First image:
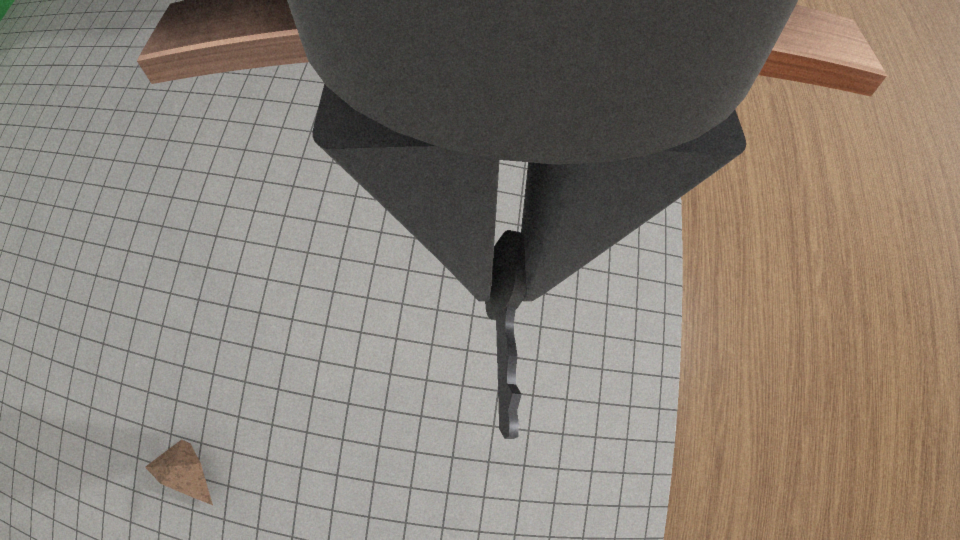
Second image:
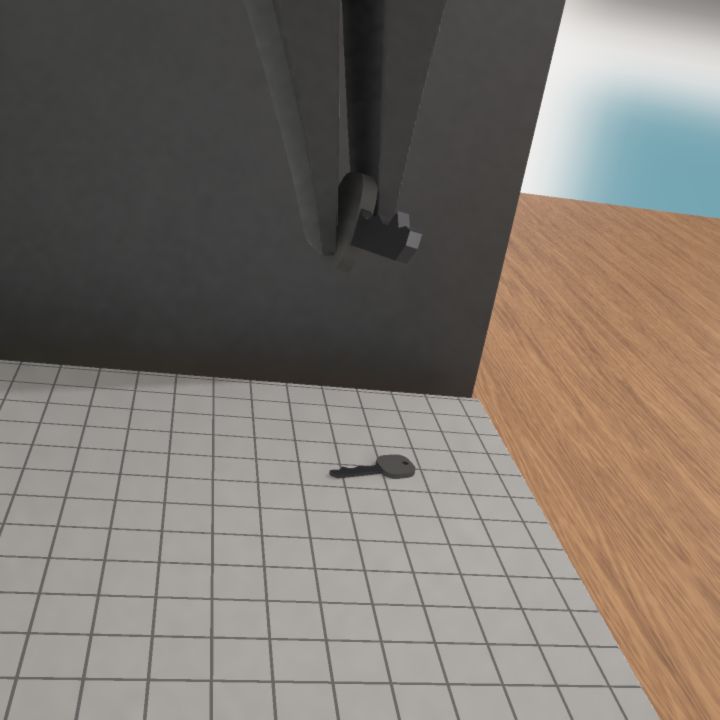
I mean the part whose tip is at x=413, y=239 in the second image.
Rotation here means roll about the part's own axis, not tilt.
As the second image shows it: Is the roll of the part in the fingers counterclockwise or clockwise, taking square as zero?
Clockwise

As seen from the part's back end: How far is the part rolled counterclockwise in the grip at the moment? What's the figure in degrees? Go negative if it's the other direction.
19.8

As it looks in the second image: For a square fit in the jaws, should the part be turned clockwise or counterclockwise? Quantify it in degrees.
19.8° counterclockwise

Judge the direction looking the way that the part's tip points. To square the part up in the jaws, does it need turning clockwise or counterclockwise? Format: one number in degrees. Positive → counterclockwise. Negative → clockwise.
-19.8
